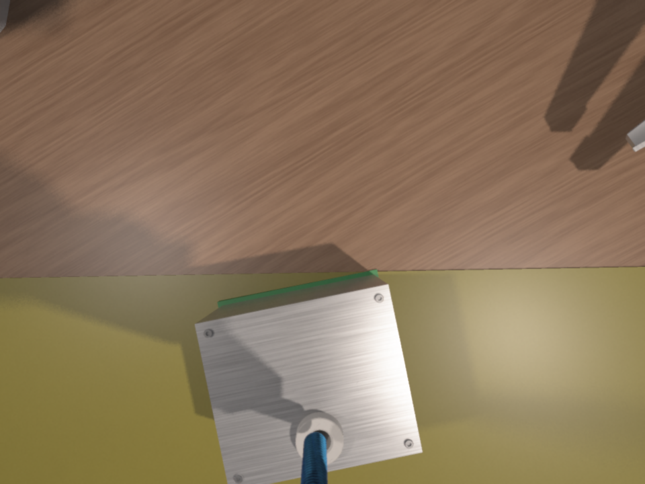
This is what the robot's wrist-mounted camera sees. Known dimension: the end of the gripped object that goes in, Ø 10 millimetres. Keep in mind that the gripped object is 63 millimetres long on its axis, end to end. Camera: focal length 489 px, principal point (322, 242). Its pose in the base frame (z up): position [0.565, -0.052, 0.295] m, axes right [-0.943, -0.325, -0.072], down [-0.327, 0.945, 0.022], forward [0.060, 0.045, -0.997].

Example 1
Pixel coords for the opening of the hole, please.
(319, 442)
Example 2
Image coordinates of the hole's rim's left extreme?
(308, 442)
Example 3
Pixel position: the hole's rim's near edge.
(319, 430)
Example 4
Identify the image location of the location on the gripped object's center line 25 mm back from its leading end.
(314, 474)
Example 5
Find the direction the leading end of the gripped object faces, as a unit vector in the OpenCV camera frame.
[0.00, -0.06, 1.00]
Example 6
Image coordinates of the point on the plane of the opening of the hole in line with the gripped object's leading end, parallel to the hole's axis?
(315, 428)
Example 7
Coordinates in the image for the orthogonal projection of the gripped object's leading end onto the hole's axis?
(319, 457)
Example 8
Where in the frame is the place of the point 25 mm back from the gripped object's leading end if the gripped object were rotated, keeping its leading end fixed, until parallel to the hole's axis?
(314, 470)
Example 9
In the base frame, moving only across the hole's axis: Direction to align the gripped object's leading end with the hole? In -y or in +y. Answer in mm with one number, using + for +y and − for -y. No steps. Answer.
5.1
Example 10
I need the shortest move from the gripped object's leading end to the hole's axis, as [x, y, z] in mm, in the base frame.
[-3.8, 5.1, 0.0]
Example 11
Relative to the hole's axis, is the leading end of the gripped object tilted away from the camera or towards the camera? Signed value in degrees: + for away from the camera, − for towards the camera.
-3
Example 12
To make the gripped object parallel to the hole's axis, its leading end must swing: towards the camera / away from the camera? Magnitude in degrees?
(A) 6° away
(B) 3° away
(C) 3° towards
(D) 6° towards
B
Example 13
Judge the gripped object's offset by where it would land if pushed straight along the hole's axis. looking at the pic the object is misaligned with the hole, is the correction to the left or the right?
to the right
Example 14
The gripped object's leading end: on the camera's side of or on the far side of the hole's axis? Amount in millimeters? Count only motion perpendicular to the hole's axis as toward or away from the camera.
camera's side, 6.1 mm
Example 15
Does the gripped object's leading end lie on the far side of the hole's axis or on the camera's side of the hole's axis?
camera's side
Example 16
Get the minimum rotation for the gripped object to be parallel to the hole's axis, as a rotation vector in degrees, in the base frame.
[3, 1, 0]
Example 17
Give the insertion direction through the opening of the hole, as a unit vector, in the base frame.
[0.06, 0.04, -1.00]
